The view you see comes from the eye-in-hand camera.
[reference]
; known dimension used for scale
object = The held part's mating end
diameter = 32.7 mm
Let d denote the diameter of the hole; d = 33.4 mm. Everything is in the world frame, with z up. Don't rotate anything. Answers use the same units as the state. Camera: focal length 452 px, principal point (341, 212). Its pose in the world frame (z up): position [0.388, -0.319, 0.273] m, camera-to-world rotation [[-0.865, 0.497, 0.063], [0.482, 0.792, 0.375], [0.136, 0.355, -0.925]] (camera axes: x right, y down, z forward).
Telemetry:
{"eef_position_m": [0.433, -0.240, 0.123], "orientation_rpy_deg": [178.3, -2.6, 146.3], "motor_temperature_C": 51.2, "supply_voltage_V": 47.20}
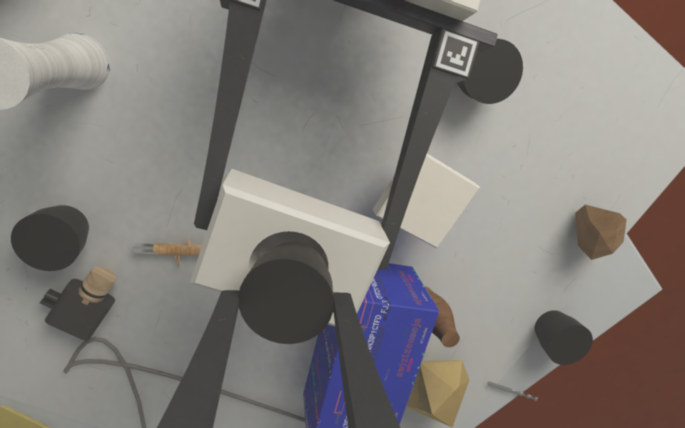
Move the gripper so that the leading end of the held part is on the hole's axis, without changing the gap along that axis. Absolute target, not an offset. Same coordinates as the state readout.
[0.435, -0.242, 0.123]

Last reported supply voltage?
47.20 V
